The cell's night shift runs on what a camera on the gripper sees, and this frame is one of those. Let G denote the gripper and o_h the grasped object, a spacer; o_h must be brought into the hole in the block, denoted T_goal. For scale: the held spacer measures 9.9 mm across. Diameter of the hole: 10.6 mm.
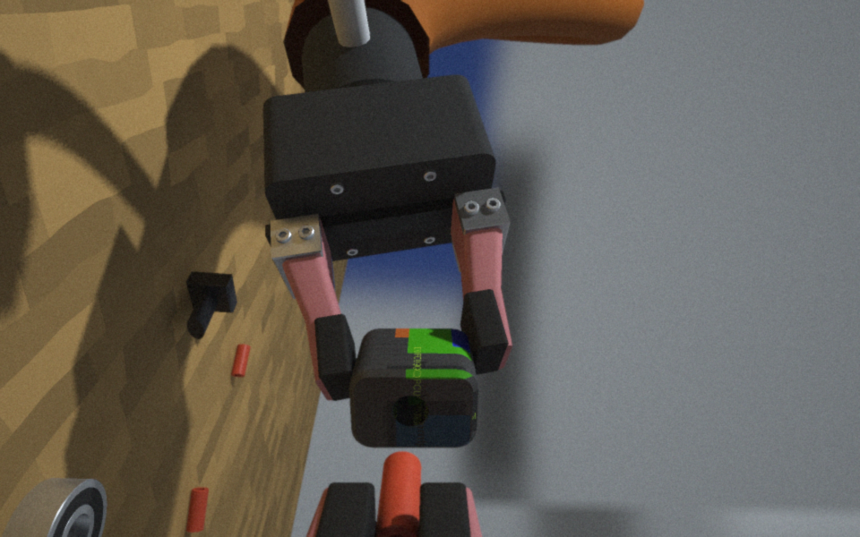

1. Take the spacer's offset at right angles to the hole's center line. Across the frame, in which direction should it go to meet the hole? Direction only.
right

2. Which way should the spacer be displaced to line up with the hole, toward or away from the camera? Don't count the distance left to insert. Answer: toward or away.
toward
